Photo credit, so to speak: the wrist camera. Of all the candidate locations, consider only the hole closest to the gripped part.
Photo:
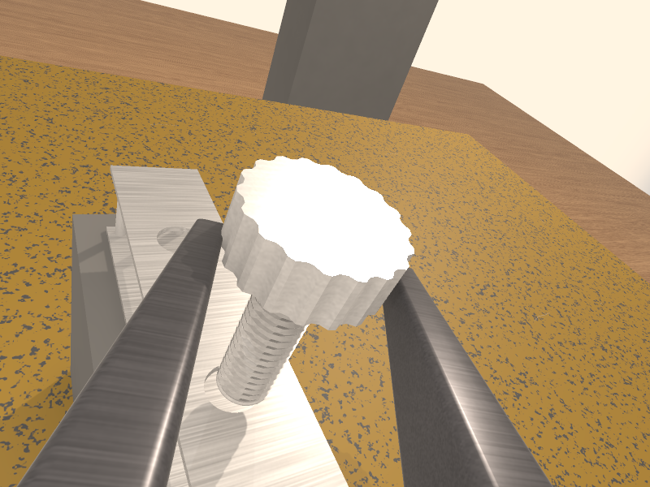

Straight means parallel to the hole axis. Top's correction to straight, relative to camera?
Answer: 2° away from the camera.
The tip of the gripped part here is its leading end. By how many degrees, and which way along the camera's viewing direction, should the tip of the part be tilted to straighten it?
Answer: 2° toward the camera
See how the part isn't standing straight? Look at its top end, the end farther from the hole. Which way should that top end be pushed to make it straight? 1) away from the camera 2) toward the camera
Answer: 1
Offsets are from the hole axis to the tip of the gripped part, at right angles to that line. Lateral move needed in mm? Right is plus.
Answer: -2.2 mm
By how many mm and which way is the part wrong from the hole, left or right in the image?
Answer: 2.2 mm right
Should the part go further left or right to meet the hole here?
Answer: left
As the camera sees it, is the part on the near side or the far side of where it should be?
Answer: the near side
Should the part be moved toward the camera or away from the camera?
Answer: away from the camera
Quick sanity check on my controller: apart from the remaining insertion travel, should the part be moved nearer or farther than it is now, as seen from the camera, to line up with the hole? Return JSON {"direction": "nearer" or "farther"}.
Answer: {"direction": "farther"}
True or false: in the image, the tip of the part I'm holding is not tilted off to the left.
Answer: False
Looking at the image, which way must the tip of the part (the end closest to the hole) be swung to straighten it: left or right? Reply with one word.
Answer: right
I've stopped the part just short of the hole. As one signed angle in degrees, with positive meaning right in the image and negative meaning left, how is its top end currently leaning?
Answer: 5°
